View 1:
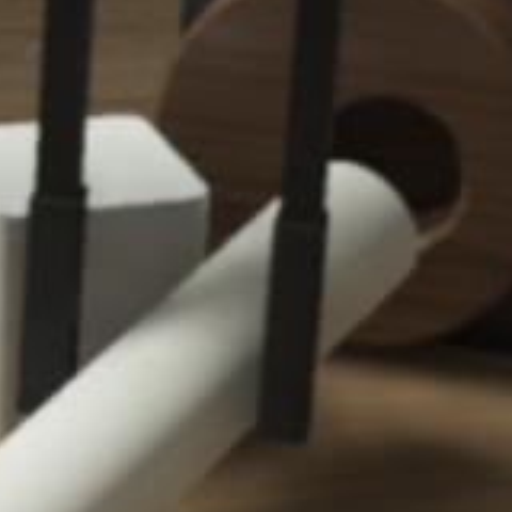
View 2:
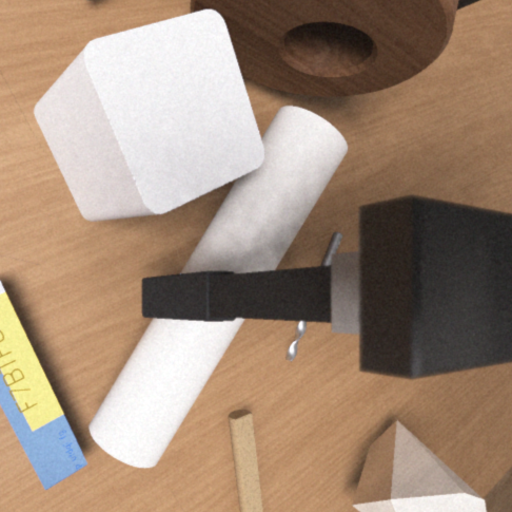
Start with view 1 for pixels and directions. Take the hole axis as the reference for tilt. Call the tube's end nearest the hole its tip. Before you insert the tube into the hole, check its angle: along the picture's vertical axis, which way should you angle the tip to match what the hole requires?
Down

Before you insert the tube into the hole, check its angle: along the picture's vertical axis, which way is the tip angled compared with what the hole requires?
Up

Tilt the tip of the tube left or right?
Left

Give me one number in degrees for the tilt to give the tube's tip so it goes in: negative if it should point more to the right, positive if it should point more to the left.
+18°
